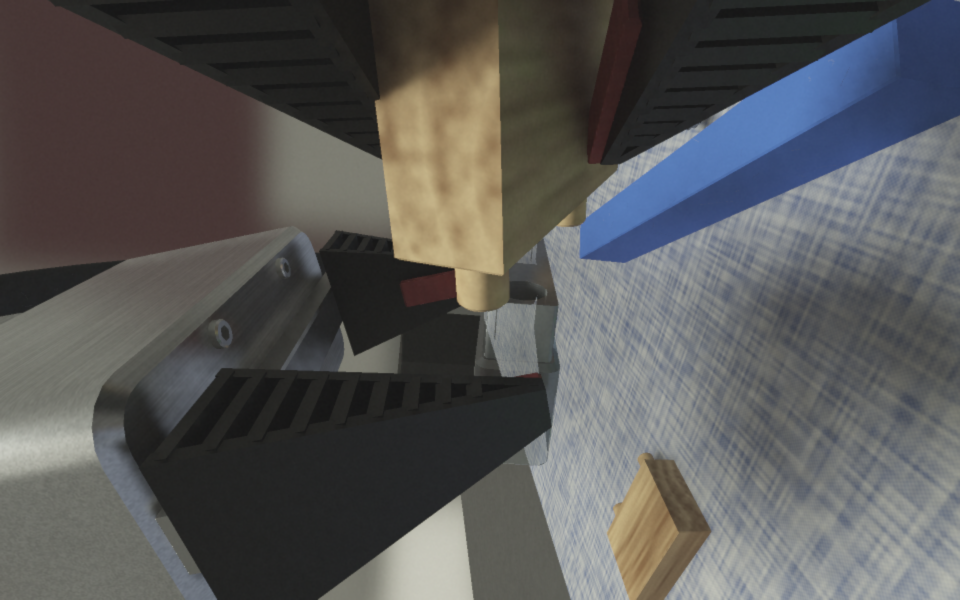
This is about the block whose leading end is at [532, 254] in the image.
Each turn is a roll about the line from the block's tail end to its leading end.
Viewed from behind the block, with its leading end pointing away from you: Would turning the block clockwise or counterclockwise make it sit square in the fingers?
counterclockwise
